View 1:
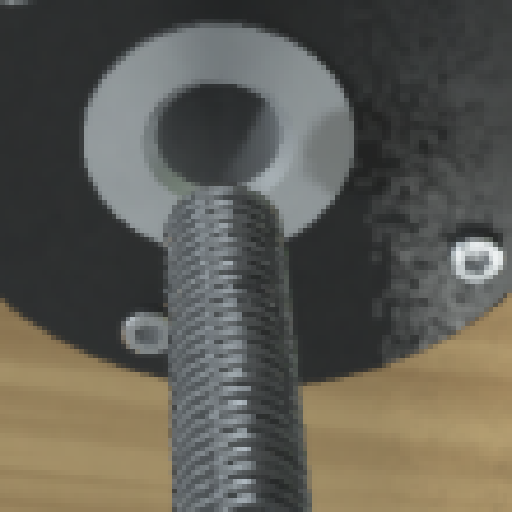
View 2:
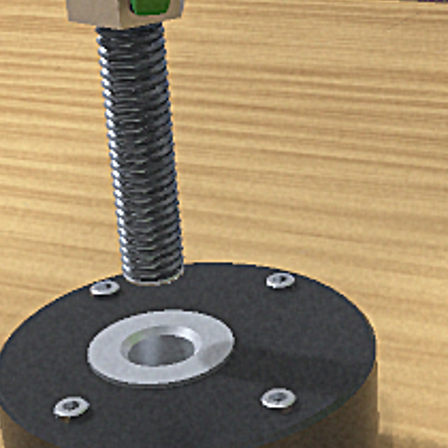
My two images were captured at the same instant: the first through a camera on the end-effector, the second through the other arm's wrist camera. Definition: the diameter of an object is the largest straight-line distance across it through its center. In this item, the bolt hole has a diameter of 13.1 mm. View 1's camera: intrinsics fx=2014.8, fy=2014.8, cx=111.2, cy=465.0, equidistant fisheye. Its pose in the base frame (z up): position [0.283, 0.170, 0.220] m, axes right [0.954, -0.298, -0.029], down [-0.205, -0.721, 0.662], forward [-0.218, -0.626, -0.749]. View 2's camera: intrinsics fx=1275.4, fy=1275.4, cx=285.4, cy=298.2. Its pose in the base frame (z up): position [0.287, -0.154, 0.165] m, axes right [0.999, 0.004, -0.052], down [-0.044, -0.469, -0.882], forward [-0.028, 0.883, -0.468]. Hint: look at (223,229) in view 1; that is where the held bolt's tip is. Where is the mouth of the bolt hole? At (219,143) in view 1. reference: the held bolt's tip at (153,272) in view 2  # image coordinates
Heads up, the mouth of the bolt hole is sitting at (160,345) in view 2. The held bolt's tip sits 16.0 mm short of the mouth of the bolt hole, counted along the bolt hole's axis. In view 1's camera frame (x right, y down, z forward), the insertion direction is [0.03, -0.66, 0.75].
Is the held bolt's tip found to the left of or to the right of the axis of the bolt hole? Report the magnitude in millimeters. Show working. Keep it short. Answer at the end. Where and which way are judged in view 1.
Tip at (223,229), bolt hole at (219,143)
Gap along the axis ≈ 16.0 mm
Pushed straight in, it lands at (220,142)
Its miss has a component of 1.7 px right
Scale that way ≈ 9.6 px/mm
Offset = 1.7 / 9.6 = 0.2 mm
Final answer: 0.2 mm right
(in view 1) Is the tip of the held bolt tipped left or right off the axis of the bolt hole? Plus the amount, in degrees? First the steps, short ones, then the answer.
Tip at (223,229)
30 mm back along its center line: (237,437)
If it were straight, that would be at (228,428)
The difference has a component of 9.3 px right
At about 11.58 px/mm, that's 9.3 / 11.58 = 0.8 mm
Its rear end leans asin(0.8 / 30) = 2° that way, so its tip points left
Final answer: 2 deg left
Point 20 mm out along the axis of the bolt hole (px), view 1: (221,254)
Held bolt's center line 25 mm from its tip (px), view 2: (141,149)
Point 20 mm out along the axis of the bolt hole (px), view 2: (150,253)
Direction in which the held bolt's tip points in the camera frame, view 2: [0.03, 0.86, 0.50]
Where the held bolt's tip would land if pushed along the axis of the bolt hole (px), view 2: (162,345)
